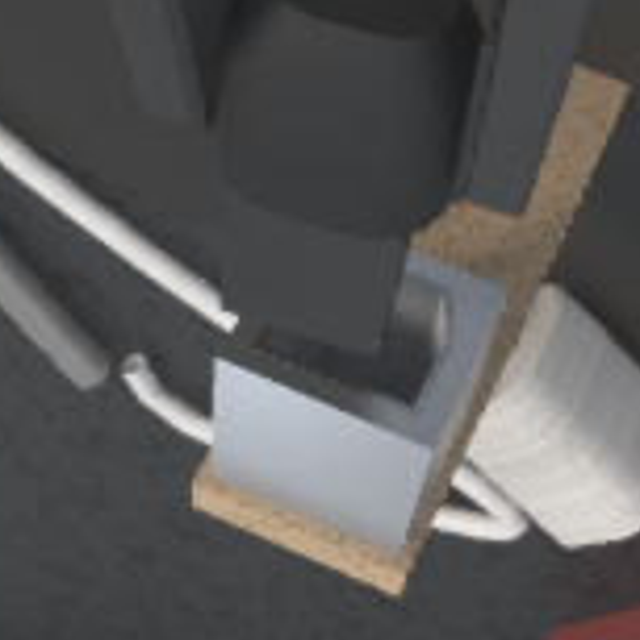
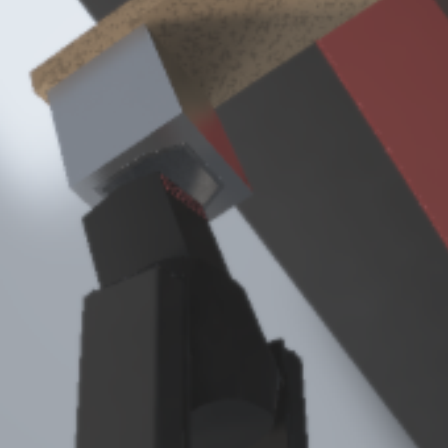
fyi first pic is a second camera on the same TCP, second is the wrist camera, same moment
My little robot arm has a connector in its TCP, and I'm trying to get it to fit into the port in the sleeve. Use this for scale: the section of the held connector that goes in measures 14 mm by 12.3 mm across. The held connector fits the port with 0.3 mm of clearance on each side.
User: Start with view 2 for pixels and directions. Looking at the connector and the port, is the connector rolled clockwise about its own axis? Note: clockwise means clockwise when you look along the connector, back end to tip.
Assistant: no
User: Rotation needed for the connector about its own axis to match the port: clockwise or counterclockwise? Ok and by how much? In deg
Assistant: 7° clockwise
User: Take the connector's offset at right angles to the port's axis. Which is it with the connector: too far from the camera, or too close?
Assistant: Too close to the camera, 4 mm.
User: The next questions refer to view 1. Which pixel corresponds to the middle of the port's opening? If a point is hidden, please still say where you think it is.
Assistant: (366, 322)
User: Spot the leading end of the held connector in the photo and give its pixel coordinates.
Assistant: (318, 281)
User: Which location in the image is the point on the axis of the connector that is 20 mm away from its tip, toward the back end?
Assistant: (342, 132)
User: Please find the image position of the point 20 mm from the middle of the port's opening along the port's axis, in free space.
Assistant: (394, 187)
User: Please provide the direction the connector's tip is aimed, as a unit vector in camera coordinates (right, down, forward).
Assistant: [-0.13, 0.45, 0.88]
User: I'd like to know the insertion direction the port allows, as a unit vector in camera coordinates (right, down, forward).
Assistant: [-0.12, 0.45, 0.89]
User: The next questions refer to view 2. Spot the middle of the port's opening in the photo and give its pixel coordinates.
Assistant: (165, 191)
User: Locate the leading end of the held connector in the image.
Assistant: (146, 212)
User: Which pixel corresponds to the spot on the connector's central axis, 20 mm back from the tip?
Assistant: (184, 322)
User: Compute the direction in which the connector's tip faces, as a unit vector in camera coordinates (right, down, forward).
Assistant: [-0.28, -0.66, 0.70]
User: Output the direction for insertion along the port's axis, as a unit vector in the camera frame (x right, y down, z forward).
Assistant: [-0.28, -0.66, 0.70]
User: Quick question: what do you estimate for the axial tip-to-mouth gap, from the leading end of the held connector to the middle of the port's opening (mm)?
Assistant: 6
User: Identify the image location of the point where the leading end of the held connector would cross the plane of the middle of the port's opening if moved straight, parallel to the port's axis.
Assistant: (136, 182)
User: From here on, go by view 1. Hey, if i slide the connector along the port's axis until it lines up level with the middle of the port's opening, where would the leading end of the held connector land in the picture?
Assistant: (312, 320)
